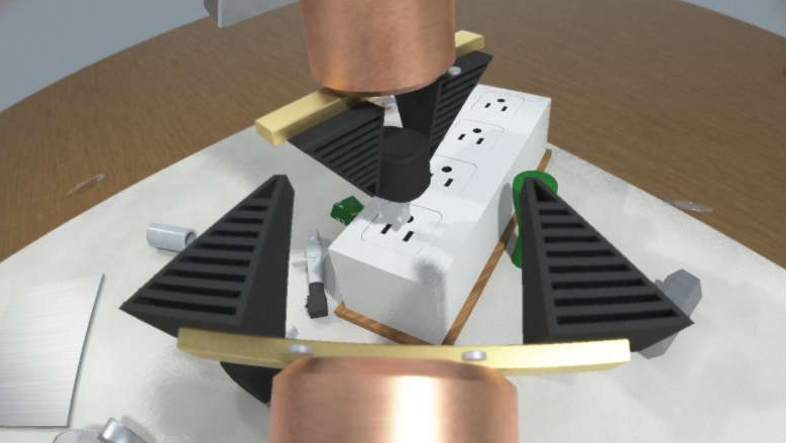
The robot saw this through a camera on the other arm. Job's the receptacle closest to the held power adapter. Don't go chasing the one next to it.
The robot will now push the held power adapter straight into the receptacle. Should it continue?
Yes. It's lined up and straight, so push it straight in.
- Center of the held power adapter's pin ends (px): (400, 211)
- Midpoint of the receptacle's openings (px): (402, 226)
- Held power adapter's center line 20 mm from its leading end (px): (396, 178)
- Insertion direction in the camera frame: [0.03, 0.78, 0.62]
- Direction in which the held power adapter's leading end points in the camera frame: [0.03, 0.78, 0.62]
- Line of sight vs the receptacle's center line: 47 degrees
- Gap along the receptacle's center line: 9.9 mm
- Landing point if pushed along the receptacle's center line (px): (402, 226)
